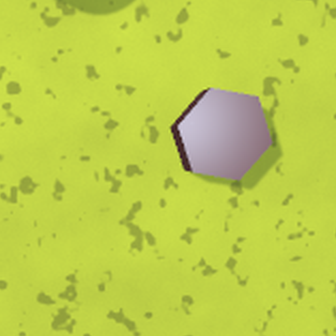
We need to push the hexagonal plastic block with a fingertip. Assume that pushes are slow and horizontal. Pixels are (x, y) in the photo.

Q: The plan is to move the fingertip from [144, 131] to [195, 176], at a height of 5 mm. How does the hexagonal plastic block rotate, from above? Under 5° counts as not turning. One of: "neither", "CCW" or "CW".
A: CCW
